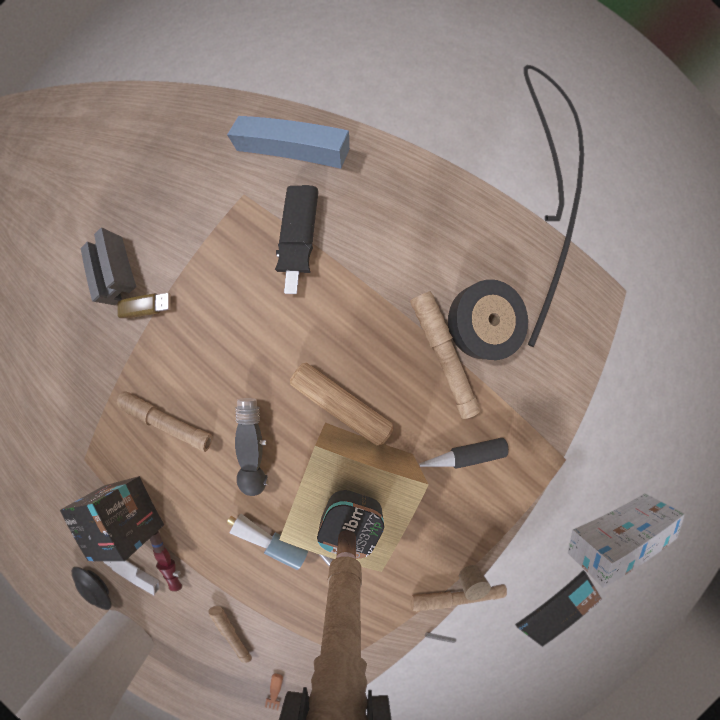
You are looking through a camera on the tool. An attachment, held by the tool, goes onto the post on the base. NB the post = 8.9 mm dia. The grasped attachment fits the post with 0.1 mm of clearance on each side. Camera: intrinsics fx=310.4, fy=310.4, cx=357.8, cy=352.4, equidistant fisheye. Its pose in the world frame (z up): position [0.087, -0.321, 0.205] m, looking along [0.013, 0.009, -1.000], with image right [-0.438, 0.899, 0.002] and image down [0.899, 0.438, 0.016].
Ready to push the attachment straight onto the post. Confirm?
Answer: Yes. It's lined up and straight, so slide it straight on.
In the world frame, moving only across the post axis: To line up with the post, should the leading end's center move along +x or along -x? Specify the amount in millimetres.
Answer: 0.1 mm -x
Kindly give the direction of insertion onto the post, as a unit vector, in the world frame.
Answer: [0.00, 0.00, -1.00]
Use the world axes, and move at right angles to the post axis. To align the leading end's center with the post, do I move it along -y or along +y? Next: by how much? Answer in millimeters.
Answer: 0.0 mm
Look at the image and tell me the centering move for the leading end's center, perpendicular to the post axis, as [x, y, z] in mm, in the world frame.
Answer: [-0.1, 0.0, 0.0]
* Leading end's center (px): (345,567)
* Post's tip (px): (345,559)
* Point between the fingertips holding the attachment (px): (338,697)
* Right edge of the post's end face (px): (355,559)
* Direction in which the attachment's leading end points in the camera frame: [0.00, -0.02, 1.00]
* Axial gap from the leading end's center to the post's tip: 6.1 mm
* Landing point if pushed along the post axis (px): (345,559)
